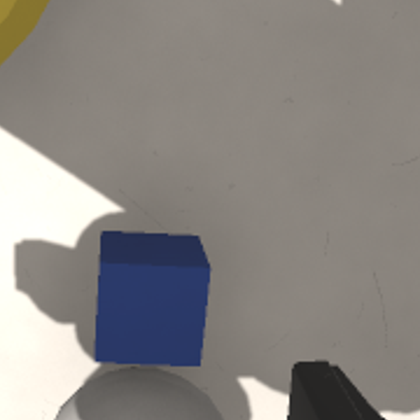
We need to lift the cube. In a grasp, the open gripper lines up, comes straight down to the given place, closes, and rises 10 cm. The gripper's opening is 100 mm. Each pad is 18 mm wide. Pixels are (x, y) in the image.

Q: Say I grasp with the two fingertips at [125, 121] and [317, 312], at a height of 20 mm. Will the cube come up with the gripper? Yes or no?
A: No
